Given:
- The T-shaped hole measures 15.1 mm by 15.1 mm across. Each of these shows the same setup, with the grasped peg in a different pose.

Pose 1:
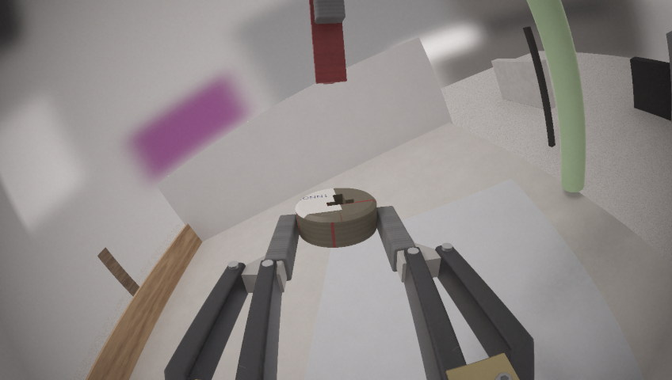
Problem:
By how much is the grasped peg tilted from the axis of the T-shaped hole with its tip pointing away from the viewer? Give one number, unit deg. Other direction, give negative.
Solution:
0
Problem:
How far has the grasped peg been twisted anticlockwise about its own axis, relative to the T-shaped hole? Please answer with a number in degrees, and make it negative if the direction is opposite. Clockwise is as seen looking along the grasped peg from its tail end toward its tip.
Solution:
0
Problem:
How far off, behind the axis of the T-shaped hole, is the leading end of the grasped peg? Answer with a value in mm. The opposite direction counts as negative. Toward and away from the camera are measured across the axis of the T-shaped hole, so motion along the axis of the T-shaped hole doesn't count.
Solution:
0.0
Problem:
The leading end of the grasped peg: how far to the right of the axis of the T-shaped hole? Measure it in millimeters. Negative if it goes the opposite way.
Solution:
0.0
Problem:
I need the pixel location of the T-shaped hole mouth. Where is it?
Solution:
(339,199)
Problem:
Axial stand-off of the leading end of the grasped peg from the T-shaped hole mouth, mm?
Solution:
62.1 mm

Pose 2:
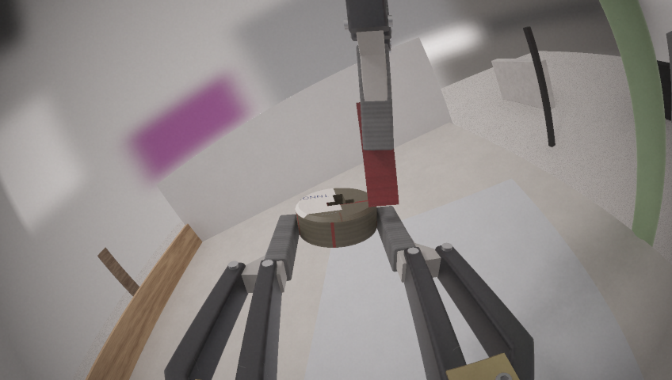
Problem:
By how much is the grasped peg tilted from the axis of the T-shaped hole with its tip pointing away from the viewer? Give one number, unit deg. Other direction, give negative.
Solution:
-8
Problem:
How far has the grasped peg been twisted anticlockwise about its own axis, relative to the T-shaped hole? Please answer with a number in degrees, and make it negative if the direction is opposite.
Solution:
-19
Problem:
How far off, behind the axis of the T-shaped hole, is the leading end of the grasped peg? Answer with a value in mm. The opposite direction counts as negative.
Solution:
-12.9
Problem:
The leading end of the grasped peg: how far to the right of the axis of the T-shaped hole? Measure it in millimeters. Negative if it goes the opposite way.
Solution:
23.4
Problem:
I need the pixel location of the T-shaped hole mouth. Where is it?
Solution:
(339,199)
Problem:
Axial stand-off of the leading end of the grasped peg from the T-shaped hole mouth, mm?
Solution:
2.7 mm

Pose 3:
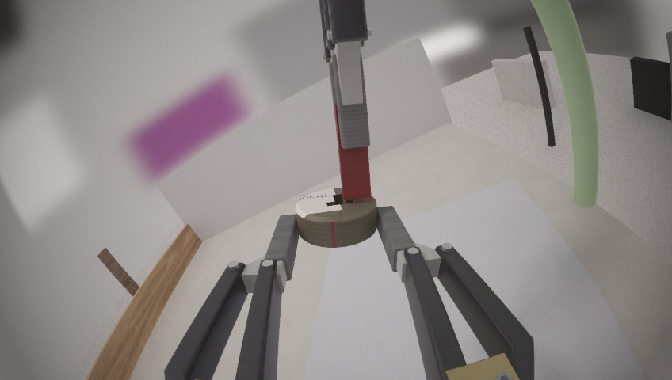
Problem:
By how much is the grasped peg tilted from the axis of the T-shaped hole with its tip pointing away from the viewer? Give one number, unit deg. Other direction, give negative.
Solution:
-7
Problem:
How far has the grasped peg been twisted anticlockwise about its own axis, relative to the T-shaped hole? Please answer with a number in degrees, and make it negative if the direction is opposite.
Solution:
0
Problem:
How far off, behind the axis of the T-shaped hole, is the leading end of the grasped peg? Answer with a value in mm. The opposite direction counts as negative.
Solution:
-1.1
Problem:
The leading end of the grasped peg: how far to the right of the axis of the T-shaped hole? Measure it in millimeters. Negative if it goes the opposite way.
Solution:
8.7
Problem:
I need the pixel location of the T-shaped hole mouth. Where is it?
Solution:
(339,199)
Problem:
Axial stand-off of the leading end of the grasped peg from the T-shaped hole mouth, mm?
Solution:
1.8 mm

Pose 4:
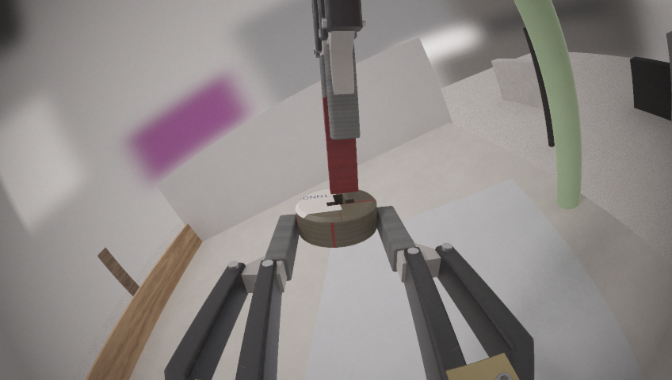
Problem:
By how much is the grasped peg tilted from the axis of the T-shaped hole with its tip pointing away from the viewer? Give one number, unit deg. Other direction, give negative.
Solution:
-1
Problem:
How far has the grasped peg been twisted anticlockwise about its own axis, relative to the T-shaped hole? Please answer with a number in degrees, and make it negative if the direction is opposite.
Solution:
-2
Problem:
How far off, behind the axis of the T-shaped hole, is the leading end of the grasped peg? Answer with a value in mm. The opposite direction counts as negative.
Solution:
0.5
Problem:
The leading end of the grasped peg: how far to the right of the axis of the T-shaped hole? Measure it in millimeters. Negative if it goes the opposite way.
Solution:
2.4
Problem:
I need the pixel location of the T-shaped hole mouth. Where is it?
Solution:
(339,199)
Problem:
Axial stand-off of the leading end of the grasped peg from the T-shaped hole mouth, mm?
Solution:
5.8 mm

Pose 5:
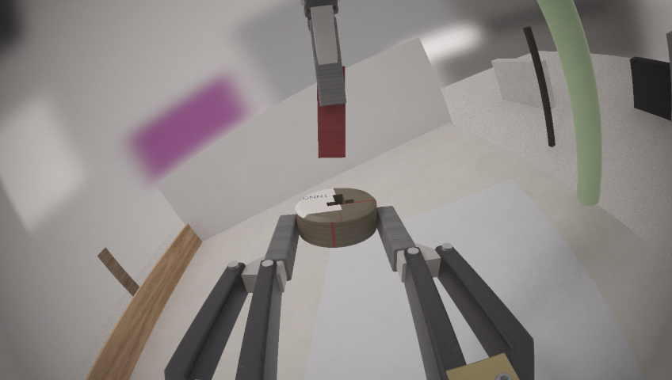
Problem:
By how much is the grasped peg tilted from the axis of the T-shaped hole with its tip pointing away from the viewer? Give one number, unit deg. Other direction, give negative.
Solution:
-3
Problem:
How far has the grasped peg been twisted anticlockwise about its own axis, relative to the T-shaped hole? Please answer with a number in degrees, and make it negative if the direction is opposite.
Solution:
-6
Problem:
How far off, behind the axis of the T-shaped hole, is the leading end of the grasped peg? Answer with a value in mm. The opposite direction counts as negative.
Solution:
10.4
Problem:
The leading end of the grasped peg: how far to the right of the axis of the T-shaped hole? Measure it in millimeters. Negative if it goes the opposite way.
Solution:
-2.2
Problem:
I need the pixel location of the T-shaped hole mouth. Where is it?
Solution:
(339,199)
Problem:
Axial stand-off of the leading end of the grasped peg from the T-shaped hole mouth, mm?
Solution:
22.4 mm

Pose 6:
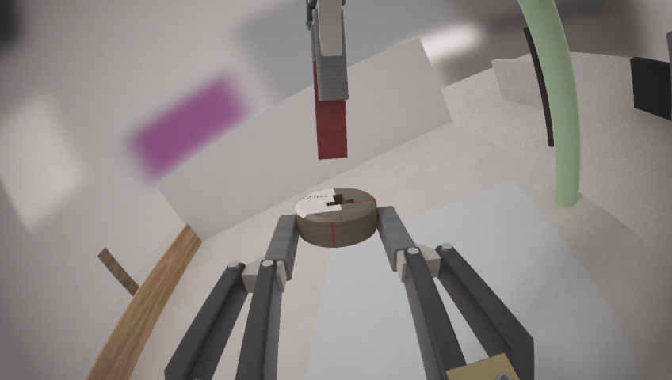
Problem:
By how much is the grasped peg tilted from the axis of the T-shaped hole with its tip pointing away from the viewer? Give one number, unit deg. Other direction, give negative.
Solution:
-3
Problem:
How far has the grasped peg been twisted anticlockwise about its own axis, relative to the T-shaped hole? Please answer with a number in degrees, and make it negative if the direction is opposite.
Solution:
0
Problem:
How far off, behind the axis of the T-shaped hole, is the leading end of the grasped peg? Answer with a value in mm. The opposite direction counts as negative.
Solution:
0.9
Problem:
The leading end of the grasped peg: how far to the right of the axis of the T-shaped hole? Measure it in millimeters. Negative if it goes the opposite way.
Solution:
-2.3
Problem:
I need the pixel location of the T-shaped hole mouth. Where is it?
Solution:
(339,199)
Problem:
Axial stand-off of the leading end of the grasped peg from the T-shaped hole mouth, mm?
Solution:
24.1 mm

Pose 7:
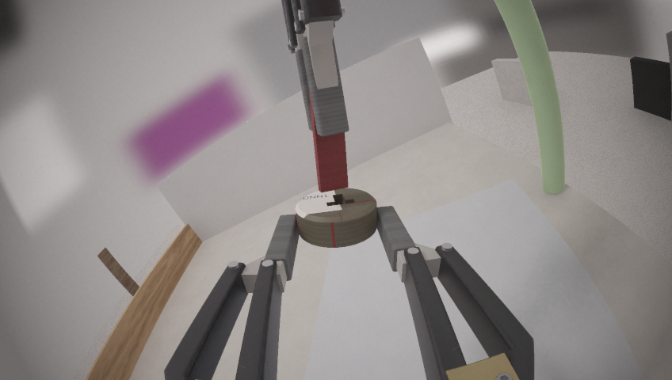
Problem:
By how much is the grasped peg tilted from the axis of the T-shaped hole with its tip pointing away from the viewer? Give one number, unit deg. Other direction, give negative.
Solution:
0
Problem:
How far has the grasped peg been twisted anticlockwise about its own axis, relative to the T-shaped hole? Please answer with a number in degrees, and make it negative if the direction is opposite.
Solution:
12
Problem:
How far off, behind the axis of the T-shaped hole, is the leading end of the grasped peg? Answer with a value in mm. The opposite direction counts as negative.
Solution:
-3.5
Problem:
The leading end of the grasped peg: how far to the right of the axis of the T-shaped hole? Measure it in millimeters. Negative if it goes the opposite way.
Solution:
-4.2
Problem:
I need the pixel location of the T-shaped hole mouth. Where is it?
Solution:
(339,199)
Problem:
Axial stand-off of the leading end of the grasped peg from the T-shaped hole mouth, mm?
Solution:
9.3 mm

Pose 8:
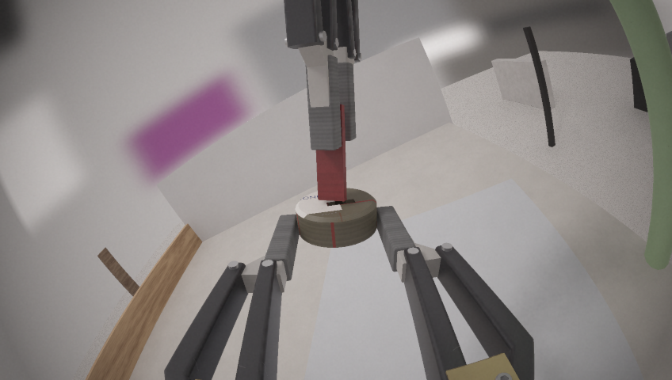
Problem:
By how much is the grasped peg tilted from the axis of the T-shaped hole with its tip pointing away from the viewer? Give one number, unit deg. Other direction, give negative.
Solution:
-9
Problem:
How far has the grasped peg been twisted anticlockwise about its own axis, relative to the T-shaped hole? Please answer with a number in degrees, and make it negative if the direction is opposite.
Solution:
-28
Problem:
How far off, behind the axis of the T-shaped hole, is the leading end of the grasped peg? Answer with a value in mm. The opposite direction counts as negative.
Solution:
-1.0
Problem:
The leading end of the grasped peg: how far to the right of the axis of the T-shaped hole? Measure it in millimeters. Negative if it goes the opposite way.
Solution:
-2.0
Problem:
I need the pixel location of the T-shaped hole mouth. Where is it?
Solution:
(339,199)
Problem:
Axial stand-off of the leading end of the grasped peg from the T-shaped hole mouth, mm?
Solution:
1.4 mm
